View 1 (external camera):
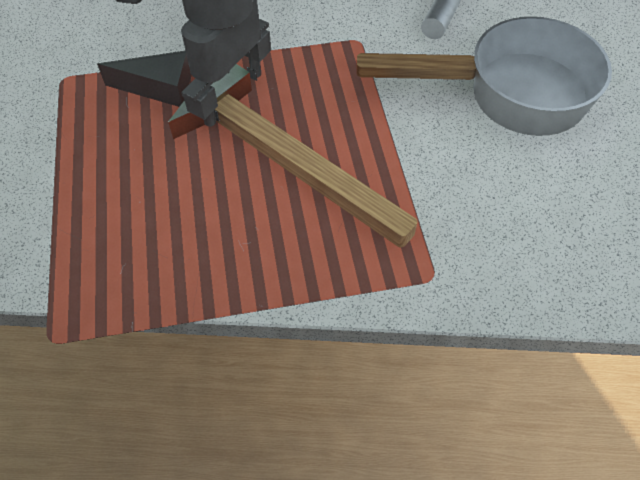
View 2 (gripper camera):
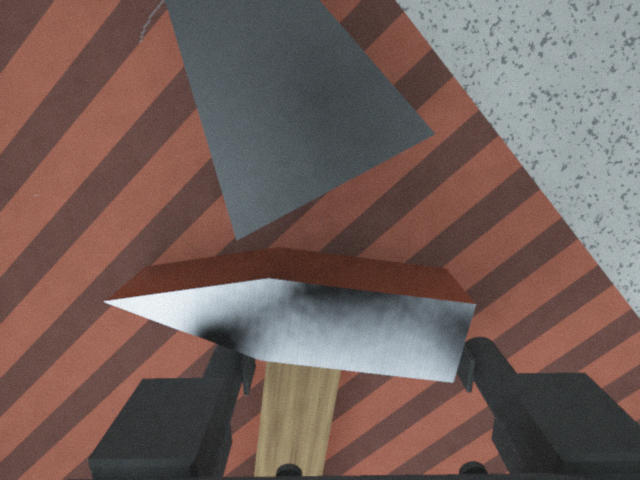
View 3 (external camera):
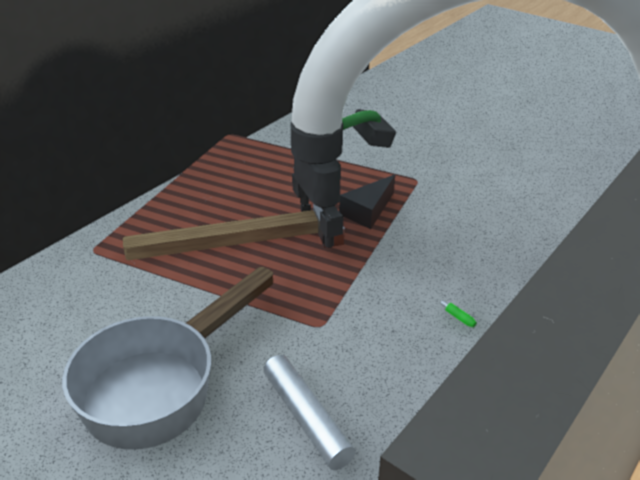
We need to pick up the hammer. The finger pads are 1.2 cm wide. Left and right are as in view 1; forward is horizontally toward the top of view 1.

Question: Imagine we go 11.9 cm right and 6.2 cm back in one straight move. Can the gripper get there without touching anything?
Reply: No
